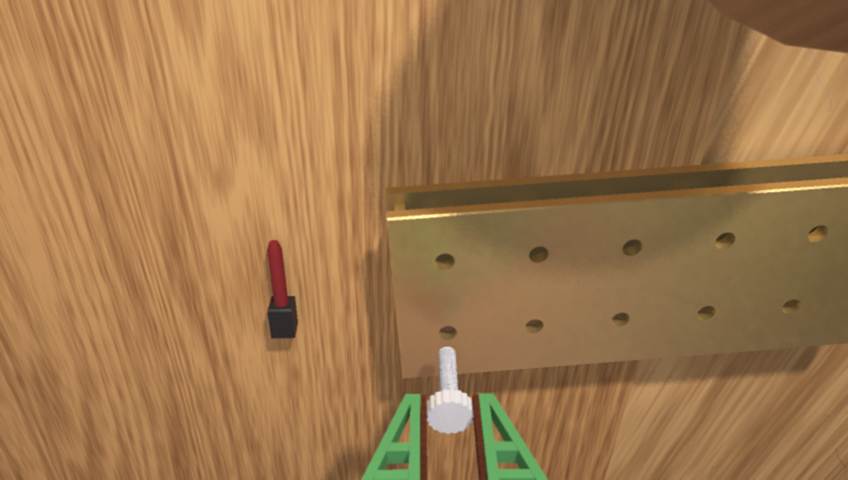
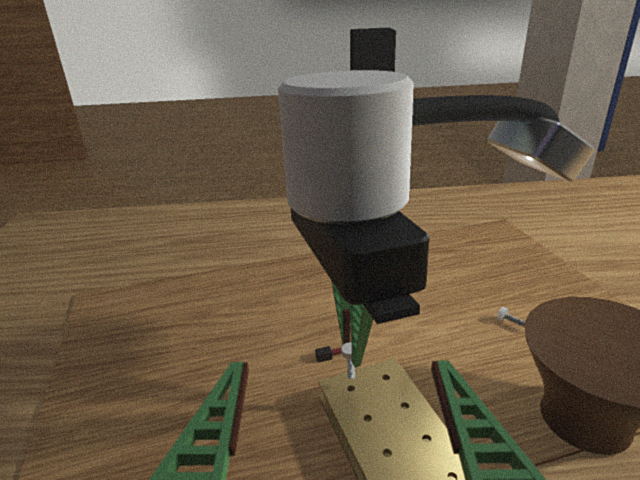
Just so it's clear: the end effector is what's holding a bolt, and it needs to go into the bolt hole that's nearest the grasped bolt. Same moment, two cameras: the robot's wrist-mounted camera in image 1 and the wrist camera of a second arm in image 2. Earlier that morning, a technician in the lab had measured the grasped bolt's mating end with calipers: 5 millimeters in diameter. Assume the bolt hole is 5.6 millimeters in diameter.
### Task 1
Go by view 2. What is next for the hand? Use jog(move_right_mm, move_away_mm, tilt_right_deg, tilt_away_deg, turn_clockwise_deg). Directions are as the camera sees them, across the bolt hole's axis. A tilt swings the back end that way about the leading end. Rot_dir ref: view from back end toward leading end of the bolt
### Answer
jog(-0.3, -1.3, 1, -3, 0)

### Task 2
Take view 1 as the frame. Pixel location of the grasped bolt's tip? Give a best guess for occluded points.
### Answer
(446, 352)

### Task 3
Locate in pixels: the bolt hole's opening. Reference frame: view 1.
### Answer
(447, 333)

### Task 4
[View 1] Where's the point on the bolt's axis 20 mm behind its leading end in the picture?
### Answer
(449, 406)

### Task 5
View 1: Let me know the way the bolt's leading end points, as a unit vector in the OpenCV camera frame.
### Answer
[0.00, -0.54, 0.84]

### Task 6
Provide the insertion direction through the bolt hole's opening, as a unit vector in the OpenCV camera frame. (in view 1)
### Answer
[-0.05, -0.54, 0.84]

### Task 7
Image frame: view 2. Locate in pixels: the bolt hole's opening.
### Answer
(350, 388)

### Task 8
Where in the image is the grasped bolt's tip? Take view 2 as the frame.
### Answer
(351, 376)

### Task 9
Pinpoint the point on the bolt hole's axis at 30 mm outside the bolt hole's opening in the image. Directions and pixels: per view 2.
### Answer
(350, 354)

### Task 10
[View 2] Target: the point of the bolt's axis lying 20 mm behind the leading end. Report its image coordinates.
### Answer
(350, 353)

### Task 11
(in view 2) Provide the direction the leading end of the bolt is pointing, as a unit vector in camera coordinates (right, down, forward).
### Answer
[0.05, 0.90, 0.44]

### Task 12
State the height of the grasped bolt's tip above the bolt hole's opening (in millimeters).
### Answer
9.3 mm

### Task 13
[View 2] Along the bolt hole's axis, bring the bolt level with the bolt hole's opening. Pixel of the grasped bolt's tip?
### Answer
(351, 386)

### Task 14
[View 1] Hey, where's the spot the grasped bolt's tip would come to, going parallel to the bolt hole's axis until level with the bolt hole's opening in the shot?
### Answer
(444, 331)
